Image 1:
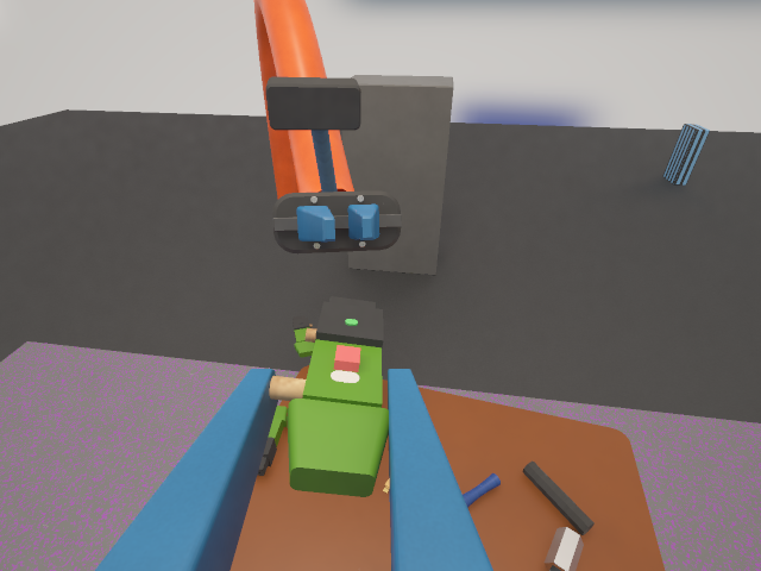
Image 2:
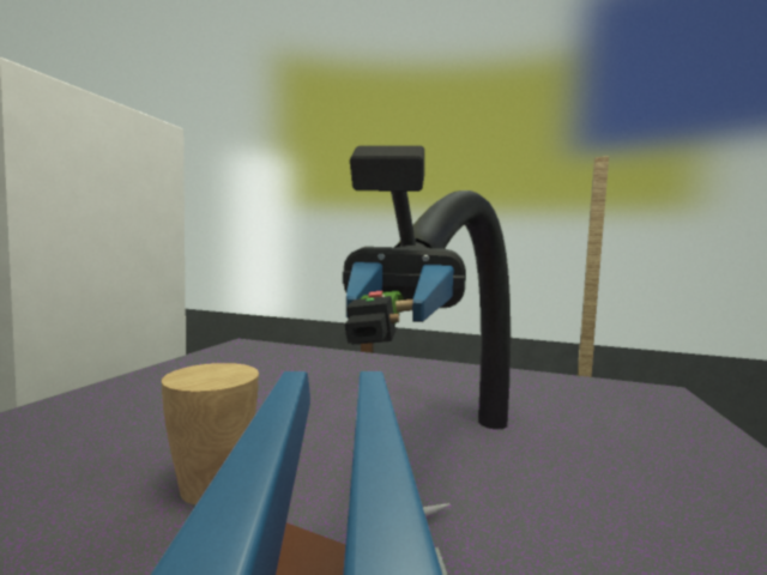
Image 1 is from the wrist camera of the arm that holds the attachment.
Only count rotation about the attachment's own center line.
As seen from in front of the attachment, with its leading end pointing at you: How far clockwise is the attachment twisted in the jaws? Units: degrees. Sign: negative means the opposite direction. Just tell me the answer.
-9
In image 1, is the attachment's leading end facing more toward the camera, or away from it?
away
